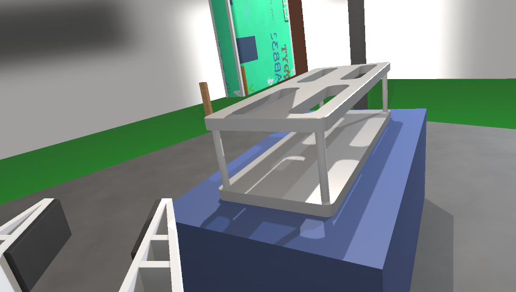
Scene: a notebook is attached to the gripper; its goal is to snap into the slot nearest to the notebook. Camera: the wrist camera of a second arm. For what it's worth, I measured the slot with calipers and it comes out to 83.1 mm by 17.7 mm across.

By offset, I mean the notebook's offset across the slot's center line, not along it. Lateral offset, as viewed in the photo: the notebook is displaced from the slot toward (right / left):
Left
